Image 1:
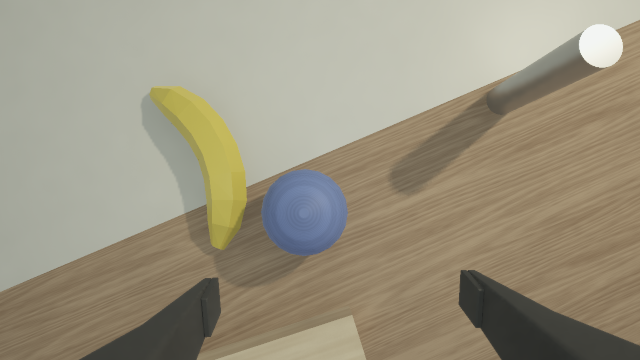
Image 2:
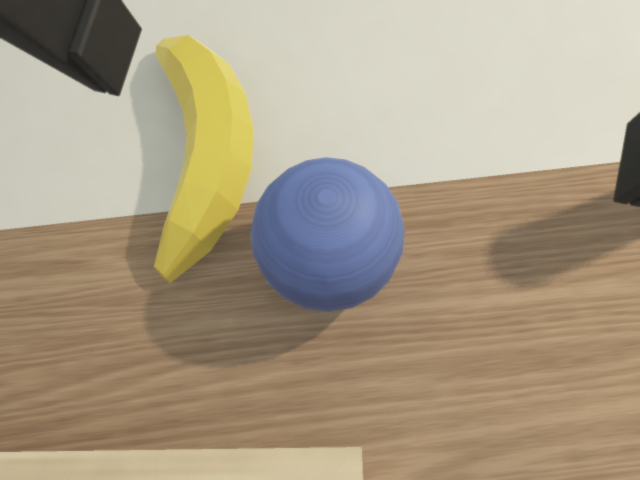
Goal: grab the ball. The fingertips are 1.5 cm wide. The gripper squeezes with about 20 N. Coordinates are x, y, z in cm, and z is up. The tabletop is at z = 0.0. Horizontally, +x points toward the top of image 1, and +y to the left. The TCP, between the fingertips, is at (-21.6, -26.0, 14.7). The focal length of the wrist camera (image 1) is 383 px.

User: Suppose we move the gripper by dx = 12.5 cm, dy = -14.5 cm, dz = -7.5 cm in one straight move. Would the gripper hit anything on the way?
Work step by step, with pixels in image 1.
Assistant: Path of the gripper's tip: (340, 291) to (567, 54)
Height above the table: 14.7 cm to 7.2 cm
Nothing is in the way.
Answer: No.

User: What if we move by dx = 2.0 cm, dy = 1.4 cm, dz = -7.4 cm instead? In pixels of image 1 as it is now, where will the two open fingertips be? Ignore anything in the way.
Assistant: (227, 229) and (386, 225)

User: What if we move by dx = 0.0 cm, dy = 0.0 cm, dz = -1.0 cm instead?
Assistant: (226, 288) and (449, 281)

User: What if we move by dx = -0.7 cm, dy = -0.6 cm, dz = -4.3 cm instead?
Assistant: (253, 288) and (439, 282)

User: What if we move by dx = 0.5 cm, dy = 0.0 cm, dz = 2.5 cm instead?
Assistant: (201, 296) and (487, 286)
